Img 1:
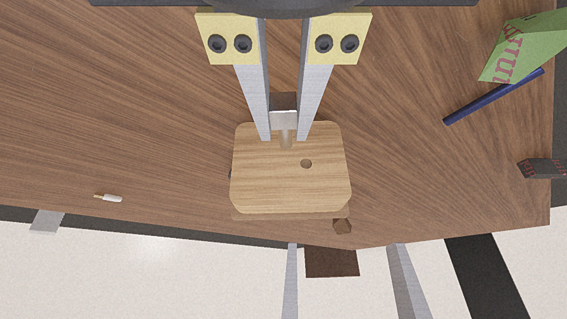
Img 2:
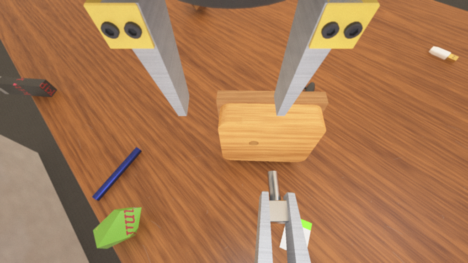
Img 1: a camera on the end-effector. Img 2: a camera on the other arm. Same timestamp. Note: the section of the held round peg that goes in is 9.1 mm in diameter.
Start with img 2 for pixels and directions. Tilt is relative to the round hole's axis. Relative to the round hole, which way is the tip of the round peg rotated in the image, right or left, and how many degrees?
Left, 3 degrees

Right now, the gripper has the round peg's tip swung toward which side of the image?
Left

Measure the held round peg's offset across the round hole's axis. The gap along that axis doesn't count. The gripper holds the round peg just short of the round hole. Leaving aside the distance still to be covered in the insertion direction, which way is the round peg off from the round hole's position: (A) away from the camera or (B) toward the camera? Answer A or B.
A

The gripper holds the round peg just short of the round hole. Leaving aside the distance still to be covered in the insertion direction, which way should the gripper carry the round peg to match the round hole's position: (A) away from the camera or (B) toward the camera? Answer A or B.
B

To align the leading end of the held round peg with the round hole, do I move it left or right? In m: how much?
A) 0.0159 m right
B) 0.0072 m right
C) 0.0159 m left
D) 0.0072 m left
C
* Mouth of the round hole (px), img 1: [306, 163]
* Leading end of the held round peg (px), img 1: [286, 143]
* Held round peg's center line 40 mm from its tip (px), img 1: [282, 101]
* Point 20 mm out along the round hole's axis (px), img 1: [308, 150]
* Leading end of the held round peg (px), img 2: [272, 172]
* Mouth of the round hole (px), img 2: [253, 143]
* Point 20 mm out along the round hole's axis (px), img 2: [253, 162]
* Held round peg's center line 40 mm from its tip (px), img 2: [277, 222]
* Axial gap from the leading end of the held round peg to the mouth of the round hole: 0.0282 m
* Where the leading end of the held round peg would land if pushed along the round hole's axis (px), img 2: [270, 144]
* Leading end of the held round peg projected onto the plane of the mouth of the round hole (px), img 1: [285, 163]
